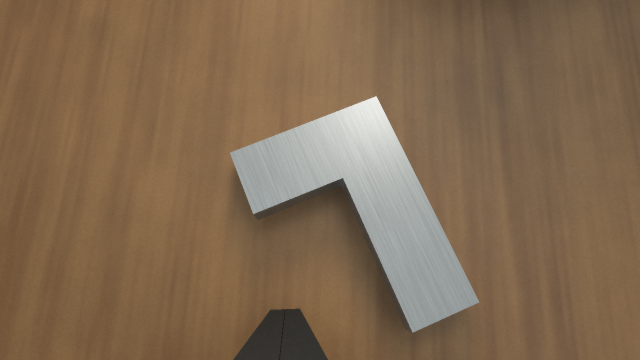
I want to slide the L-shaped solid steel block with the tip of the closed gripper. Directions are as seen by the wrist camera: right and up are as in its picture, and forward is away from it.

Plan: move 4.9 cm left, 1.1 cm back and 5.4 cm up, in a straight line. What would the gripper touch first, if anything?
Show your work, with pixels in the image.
Path of the gripper's tip: (286, 319) to (108, 139)
Height above the table: 0.5 cm to 3.0 cm
Nothing is in the way.
Answer: Nothing
